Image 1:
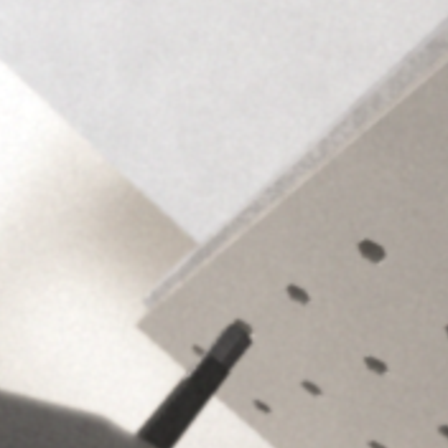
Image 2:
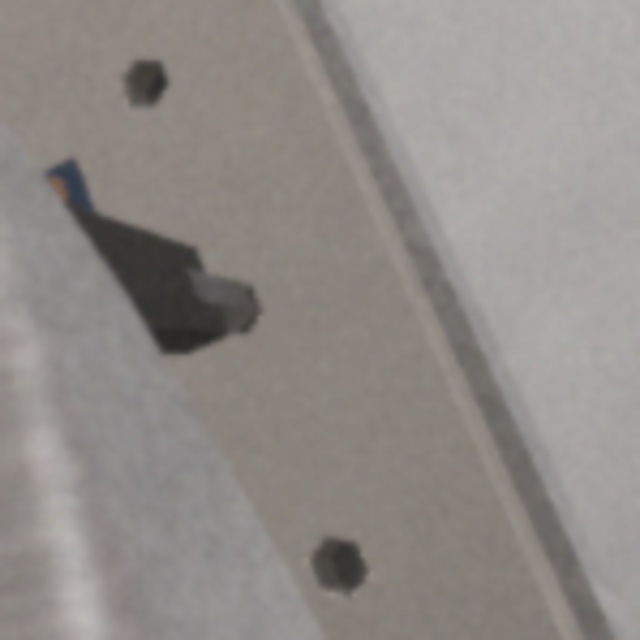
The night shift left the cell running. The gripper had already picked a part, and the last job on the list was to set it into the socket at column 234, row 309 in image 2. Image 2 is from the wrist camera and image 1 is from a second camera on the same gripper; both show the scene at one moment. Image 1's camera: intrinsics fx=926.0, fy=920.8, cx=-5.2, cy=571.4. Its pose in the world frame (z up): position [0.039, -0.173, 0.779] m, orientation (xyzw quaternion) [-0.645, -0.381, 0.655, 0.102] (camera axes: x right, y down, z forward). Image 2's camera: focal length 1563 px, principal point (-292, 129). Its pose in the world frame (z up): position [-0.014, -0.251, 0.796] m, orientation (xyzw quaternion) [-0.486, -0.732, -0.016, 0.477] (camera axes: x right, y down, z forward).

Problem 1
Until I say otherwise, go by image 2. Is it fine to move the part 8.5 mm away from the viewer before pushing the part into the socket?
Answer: Yes. It's already straight, so go ahead.
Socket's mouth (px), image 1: (371, 252)
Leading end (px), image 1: (239, 334)
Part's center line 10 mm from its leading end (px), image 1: (187, 399)
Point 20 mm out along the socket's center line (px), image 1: (274, 373)
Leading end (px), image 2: (225, 306)
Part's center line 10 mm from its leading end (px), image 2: (153, 293)
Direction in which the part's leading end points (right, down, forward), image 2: [0.66, 0.16, 0.73]
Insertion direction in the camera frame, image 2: [0.66, 0.16, 0.74]
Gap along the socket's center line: 21.3 mm
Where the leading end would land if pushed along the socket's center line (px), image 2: (347, 328)
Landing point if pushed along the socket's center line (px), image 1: (348, 199)
